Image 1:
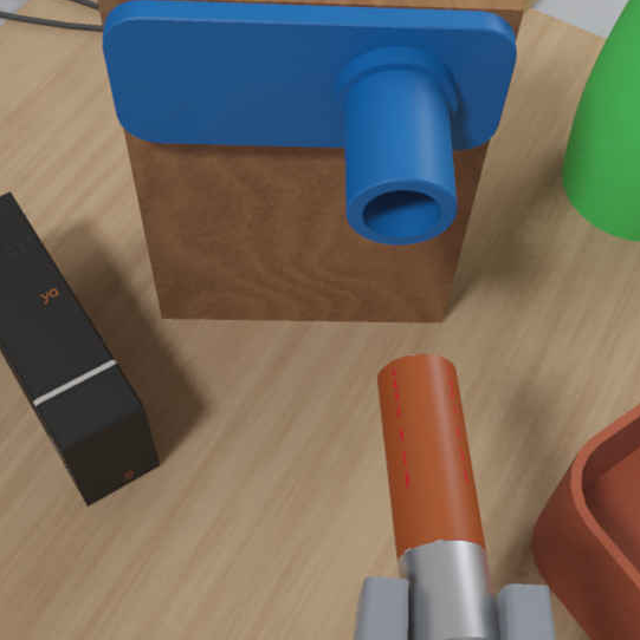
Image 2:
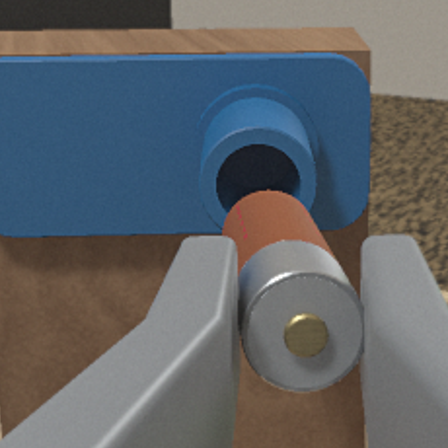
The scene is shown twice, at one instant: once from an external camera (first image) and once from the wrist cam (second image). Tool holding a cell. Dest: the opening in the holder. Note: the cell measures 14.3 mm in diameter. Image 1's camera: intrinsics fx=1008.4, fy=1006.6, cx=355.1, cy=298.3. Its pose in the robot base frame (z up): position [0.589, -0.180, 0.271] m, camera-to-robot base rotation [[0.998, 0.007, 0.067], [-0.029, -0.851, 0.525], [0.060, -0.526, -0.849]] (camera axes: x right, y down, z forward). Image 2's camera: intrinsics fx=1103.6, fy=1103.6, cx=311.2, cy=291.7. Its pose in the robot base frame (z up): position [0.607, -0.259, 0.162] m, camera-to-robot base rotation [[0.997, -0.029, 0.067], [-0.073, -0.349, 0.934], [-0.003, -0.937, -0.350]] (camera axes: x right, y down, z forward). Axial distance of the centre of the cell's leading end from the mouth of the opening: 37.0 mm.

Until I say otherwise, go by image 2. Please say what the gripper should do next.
Swing the cell's rear end 3° left and 5° down in the image, pivoting on its tip. Shift the cell 0.9 mm left and 1.9 mm down in the image. Then slide it straight in.
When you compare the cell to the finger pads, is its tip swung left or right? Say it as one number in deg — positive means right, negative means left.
-6
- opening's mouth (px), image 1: [401, 214]
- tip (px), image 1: [416, 374]
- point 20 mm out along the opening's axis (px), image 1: [406, 299]
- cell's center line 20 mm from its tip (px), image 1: [430, 474]
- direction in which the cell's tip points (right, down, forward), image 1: [-0.08, -0.80, 0.59]
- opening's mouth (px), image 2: [258, 185]
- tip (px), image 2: [268, 235]
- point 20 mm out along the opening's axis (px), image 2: [260, 216]
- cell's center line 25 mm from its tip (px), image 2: [283, 276]
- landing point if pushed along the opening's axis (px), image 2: [263, 175]
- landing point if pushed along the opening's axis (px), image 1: [407, 208]
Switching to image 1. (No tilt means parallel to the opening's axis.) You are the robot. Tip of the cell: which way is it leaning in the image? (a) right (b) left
b
